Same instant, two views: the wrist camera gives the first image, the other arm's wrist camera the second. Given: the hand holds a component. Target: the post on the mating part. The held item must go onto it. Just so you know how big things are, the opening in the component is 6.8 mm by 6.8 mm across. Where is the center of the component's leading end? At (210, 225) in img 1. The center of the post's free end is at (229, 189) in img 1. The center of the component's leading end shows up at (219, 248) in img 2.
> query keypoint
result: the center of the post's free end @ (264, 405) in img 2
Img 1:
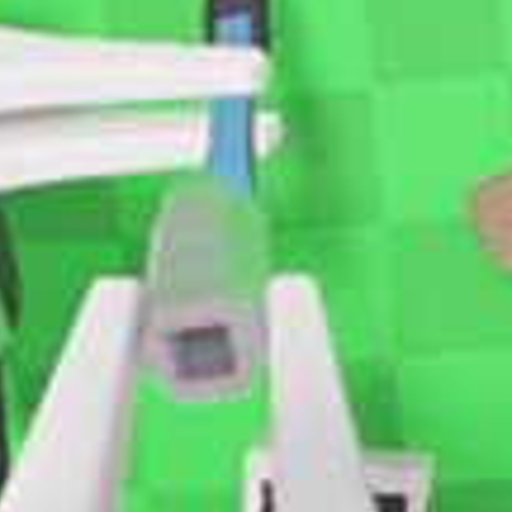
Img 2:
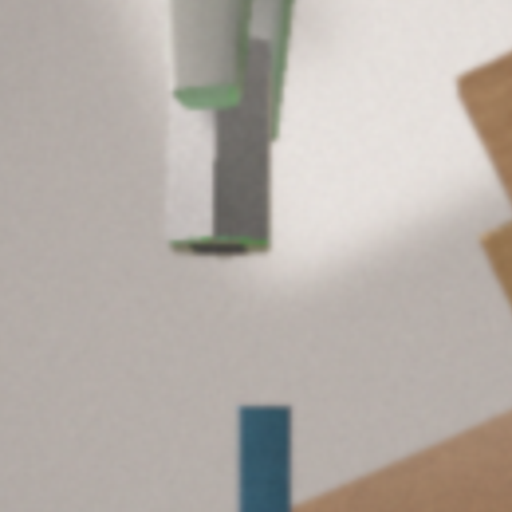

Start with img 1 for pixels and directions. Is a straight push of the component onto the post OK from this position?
Not yet. Shift the component 2.2 mm right and 5.3 mm farther from the camera. Then guide it straight on.
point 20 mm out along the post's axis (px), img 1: (226, 264)
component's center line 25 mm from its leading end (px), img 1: (201, 344)
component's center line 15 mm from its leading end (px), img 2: (221, 134)
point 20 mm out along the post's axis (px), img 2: (264, 245)
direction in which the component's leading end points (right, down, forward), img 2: [0.00, 1.00, -0.09]
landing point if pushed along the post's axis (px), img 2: (218, 405)
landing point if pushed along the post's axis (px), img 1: (215, 155)
